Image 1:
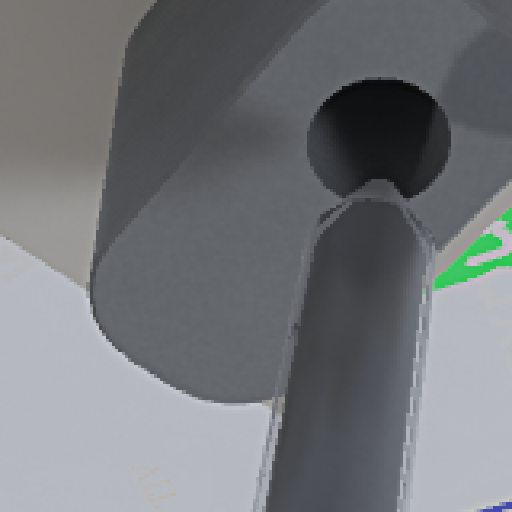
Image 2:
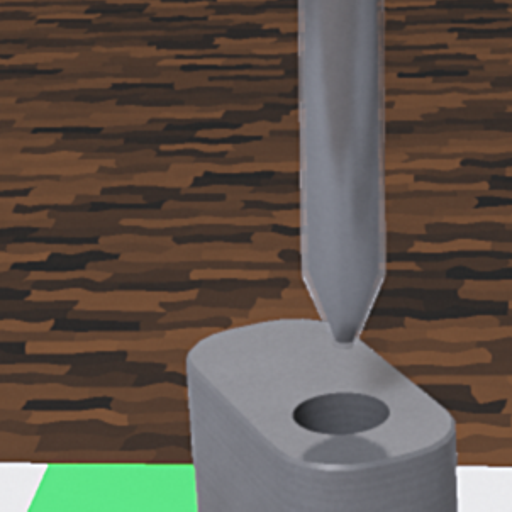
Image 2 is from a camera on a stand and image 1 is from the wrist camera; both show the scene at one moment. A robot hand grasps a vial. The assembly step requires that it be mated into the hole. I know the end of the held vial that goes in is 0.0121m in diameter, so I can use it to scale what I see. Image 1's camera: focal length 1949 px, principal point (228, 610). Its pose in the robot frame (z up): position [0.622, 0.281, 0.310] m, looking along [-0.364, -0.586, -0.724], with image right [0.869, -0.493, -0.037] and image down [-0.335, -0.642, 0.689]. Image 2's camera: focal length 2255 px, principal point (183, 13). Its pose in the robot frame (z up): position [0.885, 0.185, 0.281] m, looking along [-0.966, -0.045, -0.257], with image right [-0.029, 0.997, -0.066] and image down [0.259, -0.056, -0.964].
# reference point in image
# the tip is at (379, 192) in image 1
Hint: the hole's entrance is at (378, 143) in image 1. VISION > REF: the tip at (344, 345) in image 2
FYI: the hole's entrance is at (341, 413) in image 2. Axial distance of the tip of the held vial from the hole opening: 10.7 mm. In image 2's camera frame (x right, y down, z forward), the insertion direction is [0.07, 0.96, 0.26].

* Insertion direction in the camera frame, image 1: [0.04, -0.69, 0.72]
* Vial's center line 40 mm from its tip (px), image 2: (341, 74)
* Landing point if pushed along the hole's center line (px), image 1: (377, 134)

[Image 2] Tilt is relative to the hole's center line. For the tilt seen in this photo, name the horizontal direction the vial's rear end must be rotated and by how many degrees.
Left, 2°

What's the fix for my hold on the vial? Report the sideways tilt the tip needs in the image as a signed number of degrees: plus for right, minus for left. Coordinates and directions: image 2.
2°
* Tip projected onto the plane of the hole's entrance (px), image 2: (347, 413)
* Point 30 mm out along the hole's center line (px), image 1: (385, 319)

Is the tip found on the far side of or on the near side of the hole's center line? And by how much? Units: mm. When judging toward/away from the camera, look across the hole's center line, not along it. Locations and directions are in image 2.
0 mm
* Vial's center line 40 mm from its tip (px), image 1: (338, 460)

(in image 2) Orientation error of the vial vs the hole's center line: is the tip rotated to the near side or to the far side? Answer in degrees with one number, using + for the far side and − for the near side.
-5

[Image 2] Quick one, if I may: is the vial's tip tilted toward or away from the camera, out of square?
Toward
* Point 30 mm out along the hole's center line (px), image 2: (330, 220)

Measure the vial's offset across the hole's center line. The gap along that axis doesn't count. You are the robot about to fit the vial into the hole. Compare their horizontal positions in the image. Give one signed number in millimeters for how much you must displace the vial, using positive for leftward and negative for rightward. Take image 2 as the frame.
+1 mm
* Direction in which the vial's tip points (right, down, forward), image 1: [0.14, -0.69, 0.71]

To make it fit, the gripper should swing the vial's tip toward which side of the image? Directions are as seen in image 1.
Left

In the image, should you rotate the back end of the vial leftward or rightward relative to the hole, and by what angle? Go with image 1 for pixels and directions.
Rightward, 6°
